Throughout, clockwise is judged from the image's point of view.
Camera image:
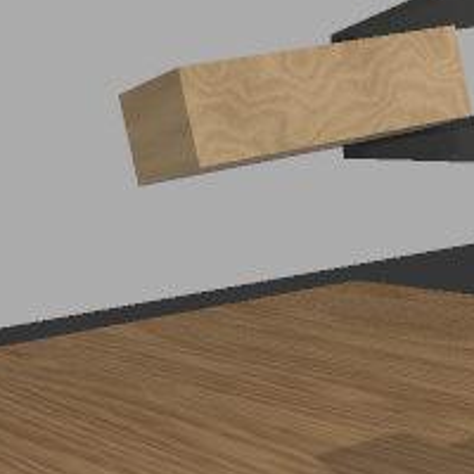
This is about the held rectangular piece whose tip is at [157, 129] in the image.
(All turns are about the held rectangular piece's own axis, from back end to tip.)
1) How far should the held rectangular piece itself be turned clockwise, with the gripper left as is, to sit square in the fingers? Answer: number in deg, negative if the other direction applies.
9
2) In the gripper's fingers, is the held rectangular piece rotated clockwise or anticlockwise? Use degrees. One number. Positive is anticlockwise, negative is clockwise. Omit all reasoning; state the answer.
9
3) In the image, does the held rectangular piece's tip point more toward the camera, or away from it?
toward
